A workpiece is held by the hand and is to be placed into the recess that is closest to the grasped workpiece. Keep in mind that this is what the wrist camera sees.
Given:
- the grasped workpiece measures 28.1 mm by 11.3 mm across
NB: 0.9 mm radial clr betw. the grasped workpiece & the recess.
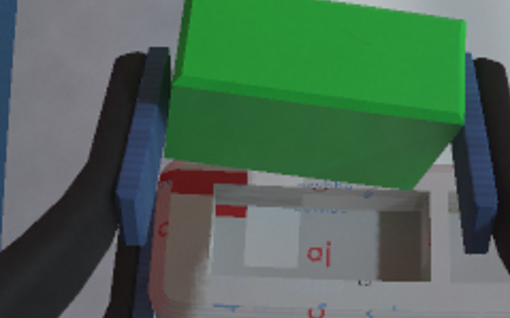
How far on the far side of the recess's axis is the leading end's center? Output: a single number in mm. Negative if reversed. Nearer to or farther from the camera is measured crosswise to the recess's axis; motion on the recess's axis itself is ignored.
2.7
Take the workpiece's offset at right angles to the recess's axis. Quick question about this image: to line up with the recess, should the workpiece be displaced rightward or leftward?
It should be displaced rightward.
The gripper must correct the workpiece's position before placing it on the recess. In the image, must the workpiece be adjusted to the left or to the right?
To the right
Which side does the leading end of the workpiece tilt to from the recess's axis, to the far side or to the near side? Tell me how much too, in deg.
2° to the far side
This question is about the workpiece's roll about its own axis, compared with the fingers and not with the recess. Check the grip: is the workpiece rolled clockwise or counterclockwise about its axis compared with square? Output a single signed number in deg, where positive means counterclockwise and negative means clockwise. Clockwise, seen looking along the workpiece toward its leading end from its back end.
-3
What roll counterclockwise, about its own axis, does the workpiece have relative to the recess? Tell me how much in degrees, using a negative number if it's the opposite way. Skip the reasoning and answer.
-3
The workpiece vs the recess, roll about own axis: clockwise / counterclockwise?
Clockwise
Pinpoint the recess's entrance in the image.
[321, 232]
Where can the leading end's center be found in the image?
[292, 130]
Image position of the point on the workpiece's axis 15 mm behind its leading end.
[314, 77]
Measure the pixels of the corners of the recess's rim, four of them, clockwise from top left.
[213, 183], [429, 190], [431, 282], [207, 274]
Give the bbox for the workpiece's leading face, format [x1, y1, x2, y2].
[171, 76, 407, 185]
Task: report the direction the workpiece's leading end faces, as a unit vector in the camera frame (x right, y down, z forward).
[-0.06, 0.47, 0.88]
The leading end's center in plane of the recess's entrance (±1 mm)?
No
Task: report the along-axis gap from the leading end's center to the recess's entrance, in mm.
26.2
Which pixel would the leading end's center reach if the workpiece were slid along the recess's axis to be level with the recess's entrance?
[285, 209]
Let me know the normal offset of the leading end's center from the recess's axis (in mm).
5.9
